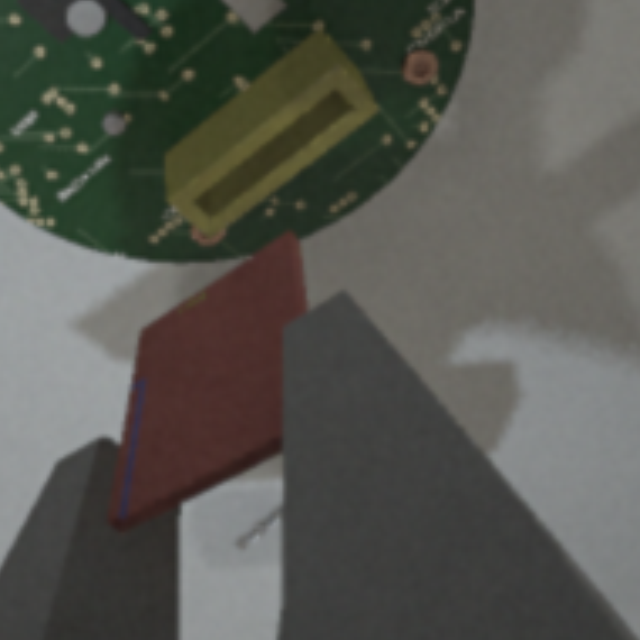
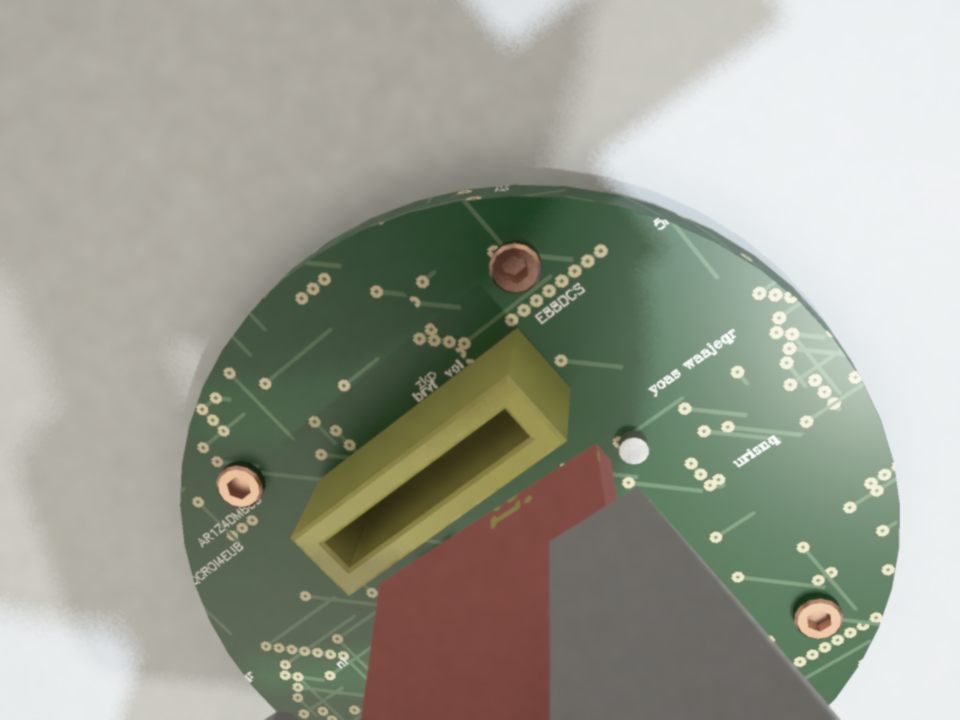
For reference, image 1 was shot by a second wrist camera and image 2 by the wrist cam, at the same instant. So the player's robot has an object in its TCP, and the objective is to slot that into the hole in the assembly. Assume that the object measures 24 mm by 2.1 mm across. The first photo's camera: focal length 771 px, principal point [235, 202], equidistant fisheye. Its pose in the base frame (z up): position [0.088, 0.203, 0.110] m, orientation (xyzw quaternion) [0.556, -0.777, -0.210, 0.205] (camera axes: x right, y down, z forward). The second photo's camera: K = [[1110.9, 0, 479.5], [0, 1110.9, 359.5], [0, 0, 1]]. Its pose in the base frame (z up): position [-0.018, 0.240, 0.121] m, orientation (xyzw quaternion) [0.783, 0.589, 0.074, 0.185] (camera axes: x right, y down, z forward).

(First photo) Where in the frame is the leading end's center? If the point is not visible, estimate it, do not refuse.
[217, 287]
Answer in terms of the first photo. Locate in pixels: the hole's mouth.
[271, 157]
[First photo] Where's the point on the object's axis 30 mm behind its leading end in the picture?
[207, 468]
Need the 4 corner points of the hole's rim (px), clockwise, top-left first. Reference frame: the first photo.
[192, 203], [336, 90], [354, 110], [211, 220]
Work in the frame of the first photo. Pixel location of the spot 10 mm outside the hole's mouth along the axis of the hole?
[281, 197]
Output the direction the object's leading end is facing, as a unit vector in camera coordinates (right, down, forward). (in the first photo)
[0.01, -0.47, 0.88]
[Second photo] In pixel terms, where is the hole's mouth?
[423, 492]
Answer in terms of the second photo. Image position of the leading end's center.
[491, 522]
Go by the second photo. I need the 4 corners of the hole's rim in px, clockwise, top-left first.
[323, 544], [504, 409], [530, 438], [348, 569]
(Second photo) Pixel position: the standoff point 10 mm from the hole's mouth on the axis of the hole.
[408, 543]
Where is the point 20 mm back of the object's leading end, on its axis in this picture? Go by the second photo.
[491, 690]
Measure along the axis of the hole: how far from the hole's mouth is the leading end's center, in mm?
17.9 mm
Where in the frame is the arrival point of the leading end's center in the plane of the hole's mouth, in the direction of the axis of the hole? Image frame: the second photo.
[507, 432]
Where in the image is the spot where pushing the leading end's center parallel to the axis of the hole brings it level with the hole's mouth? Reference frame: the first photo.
[209, 206]
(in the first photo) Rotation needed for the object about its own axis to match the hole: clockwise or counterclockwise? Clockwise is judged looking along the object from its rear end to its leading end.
counterclockwise
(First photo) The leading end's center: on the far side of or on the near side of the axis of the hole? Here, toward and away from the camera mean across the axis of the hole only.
far side
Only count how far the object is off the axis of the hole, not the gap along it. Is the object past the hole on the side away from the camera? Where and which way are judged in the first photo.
Yes
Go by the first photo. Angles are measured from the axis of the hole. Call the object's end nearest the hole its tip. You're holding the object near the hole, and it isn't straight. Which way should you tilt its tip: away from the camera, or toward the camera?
toward
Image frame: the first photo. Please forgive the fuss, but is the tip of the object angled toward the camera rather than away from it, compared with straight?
No
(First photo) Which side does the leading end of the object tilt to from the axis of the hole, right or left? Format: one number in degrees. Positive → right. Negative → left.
4
